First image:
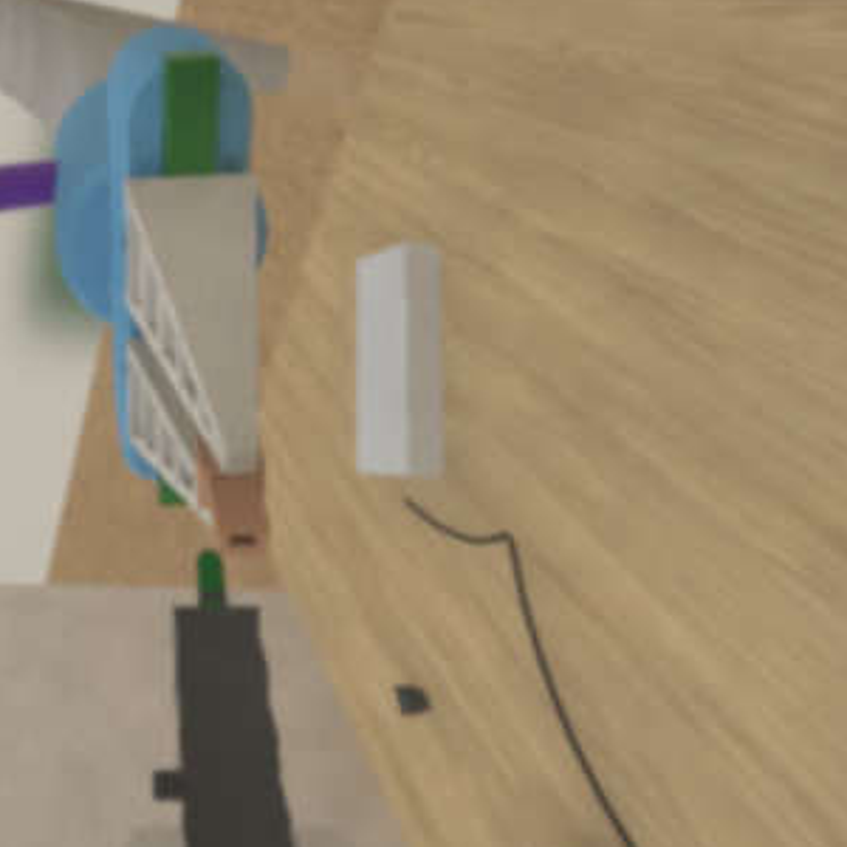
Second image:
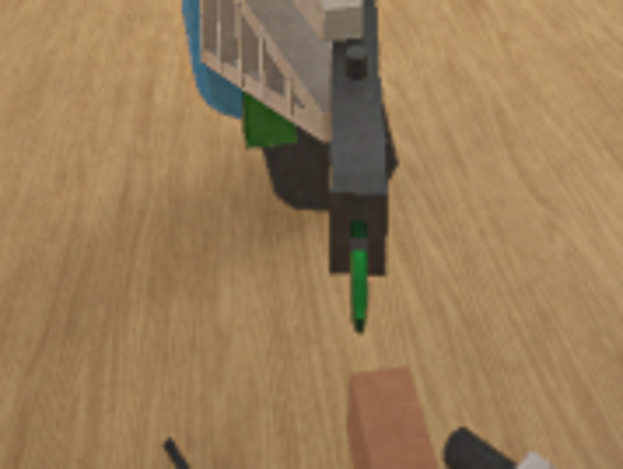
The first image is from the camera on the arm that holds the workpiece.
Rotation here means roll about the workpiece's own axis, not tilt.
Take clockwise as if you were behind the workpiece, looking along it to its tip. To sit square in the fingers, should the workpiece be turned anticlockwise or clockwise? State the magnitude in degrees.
0°

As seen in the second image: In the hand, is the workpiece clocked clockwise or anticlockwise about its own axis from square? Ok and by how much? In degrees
0°
